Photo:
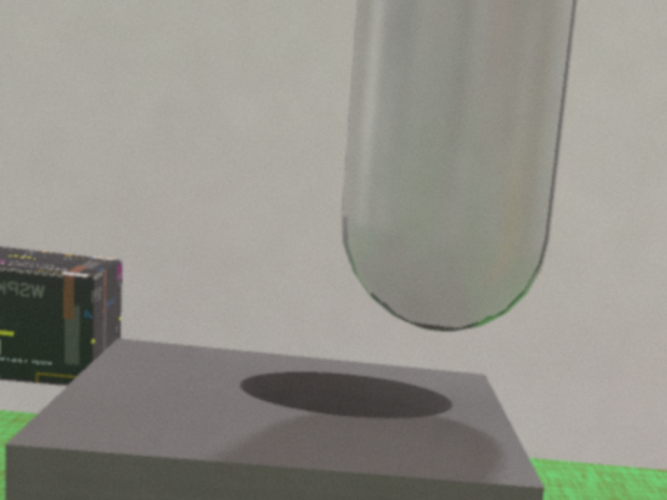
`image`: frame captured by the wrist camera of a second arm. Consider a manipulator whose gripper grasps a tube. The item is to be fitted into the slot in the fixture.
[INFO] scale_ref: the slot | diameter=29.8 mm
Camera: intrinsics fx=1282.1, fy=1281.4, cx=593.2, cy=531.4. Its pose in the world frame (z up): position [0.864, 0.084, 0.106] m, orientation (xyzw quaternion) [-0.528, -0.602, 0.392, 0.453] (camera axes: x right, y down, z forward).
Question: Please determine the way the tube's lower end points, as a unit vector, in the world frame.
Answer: [0.00, 0.00, -1.00]
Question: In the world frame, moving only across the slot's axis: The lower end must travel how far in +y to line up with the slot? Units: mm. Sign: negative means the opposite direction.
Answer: -11.7
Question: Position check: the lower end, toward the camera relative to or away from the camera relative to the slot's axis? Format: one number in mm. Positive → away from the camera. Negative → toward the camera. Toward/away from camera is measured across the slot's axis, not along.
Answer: -2.0
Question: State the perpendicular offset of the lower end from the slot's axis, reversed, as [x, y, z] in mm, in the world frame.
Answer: [-0.1, -11.7, 0.0]
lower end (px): [436, 328]
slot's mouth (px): [347, 393]
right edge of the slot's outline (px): [452, 404]
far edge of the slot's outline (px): [352, 374]
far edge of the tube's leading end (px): [436, 325]
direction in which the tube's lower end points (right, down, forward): [-0.13, 0.95, 0.28]
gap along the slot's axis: 10.9 mm
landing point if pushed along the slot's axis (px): [429, 404]
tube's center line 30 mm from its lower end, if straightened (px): [458, 103]
